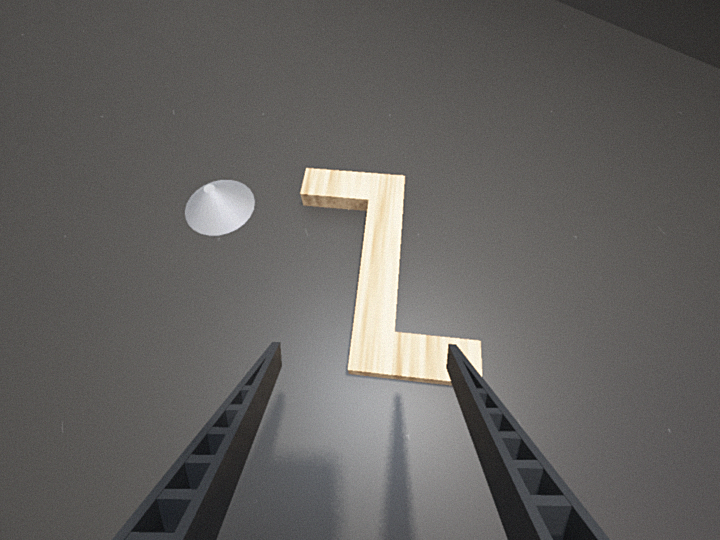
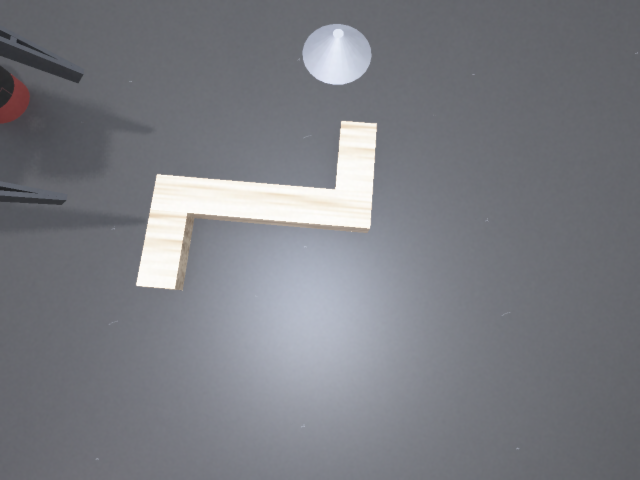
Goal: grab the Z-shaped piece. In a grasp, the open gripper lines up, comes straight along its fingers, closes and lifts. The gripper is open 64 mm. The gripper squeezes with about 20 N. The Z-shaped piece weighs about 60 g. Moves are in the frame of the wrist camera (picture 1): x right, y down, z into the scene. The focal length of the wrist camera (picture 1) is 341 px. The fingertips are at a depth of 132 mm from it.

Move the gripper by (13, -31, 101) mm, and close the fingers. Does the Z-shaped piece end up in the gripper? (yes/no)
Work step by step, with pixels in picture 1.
Open fingertips: (334, 271) and (428, 272)
Their height above the table: 14 mm
Way in: clear.
The fingers overlap it by 6 mm from their tips.
Width at the pads: 26 mm
Once gripped, the pads press on it about 5° from head-on.
Weight: about 60 g
Center of mass: (379, 264)
The pads can hold that.
Answer: yes

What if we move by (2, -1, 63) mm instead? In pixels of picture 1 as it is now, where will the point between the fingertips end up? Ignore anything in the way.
(365, 325)

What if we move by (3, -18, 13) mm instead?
(371, 306)

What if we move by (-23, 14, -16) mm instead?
(296, 409)

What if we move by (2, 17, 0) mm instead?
(369, 398)

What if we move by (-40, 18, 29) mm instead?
(279, 377)

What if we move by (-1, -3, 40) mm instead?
(360, 329)

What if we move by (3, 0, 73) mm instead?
(367, 324)

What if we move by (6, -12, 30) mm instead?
(374, 314)
